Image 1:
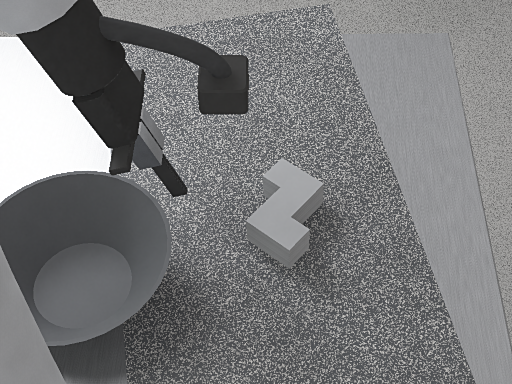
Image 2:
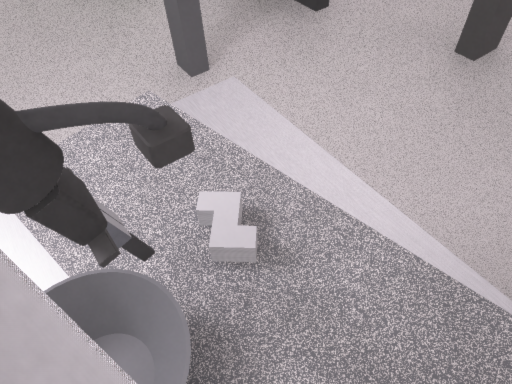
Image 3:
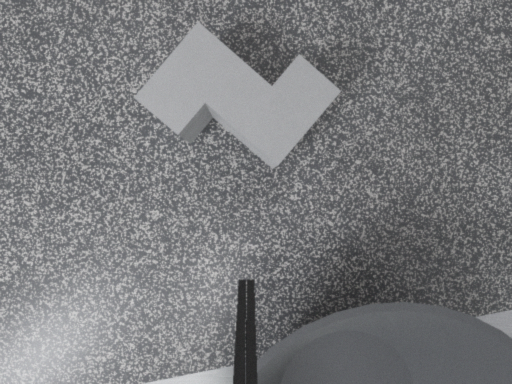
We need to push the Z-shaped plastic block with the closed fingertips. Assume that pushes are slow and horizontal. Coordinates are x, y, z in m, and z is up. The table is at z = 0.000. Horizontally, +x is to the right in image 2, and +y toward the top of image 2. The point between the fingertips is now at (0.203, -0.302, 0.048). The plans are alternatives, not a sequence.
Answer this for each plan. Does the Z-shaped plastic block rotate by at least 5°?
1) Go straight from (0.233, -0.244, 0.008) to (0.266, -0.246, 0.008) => No
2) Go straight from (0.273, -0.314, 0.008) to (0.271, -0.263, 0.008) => No
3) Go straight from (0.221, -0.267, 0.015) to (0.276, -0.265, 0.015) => Yes
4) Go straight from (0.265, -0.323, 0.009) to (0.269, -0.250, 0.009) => No
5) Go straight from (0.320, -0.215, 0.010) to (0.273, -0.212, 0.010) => Yes
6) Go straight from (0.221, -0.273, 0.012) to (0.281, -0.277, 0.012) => Yes
